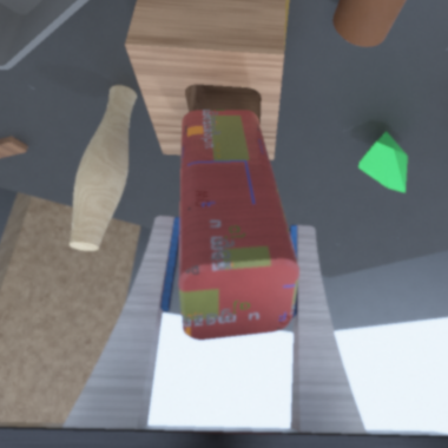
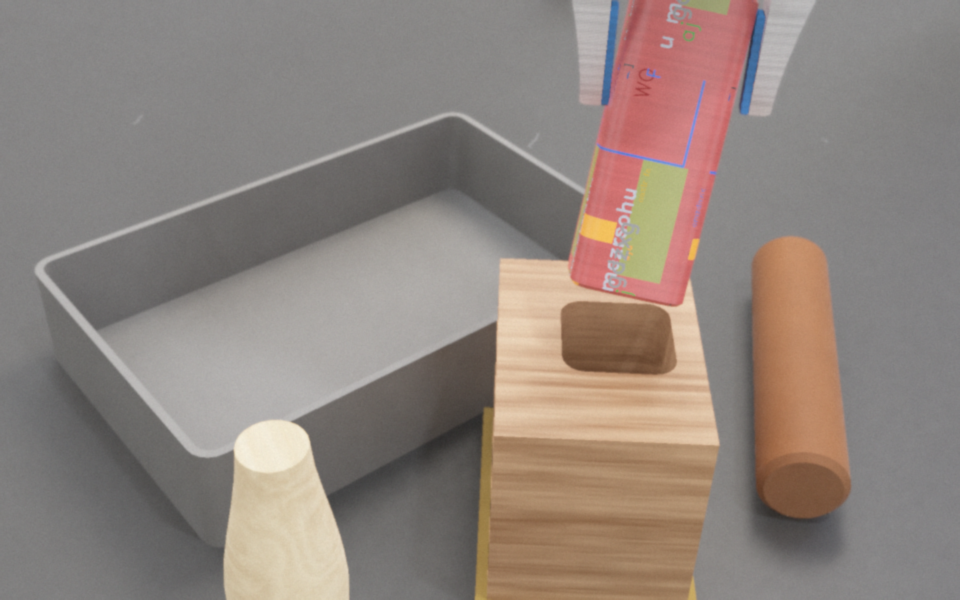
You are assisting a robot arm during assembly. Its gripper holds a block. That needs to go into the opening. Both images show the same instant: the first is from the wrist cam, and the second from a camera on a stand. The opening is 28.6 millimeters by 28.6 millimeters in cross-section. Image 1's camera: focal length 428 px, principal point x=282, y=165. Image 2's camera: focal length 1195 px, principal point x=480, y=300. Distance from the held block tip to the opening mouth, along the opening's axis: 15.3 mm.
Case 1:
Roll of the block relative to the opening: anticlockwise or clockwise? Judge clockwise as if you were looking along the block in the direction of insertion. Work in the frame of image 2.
clockwise
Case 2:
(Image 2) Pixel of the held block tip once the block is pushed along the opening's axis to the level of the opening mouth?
x=616, y=335
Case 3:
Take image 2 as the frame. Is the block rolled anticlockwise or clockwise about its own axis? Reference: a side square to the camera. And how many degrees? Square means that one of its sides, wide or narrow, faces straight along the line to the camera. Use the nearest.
anticlockwise, 7°
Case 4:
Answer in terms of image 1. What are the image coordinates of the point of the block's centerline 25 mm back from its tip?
x=225, y=182
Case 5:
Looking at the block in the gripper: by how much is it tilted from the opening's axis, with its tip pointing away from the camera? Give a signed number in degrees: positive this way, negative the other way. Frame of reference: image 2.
-27
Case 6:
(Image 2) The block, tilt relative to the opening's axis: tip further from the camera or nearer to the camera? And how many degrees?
nearer, 27°
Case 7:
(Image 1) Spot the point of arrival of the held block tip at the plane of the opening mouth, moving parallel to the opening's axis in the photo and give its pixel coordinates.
x=224, y=108
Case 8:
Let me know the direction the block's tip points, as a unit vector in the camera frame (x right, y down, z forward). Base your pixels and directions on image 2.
[-0.21, 0.96, 0.20]
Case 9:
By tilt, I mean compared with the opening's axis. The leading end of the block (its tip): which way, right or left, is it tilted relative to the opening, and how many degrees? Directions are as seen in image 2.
Left, 7°
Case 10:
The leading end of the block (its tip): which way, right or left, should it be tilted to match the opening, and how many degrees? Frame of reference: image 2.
Right, 7°
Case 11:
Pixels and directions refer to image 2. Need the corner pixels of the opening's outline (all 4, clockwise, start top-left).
x=559, y=300, x=668, y=304, x=679, y=375, x=562, y=370
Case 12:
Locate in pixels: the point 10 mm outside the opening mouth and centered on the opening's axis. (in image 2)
x=621, y=305
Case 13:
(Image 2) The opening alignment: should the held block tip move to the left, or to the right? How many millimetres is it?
right, 0.1 mm
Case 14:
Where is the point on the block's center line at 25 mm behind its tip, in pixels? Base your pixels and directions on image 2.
x=646, y=188
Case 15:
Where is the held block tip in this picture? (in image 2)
x=622, y=287
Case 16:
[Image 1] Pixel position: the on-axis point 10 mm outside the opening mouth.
x=222, y=130
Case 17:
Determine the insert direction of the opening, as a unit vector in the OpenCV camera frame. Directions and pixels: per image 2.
[-0.03, 0.79, 0.61]
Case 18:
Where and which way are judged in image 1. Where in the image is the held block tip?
x=220, y=141
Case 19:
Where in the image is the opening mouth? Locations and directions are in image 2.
x=617, y=336
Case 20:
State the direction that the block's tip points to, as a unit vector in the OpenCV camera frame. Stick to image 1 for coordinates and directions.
[-0.18, -0.58, 0.80]
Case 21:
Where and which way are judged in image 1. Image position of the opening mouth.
x=224, y=109
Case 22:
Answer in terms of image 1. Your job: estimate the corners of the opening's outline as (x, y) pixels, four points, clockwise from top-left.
x=182, y=83, x=261, y=88, x=260, y=131, x=192, y=127
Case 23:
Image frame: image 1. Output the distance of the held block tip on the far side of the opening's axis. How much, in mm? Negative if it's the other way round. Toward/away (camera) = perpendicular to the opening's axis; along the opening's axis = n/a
-0.3
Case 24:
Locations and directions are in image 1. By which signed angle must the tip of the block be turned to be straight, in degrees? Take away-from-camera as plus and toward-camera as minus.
-27°
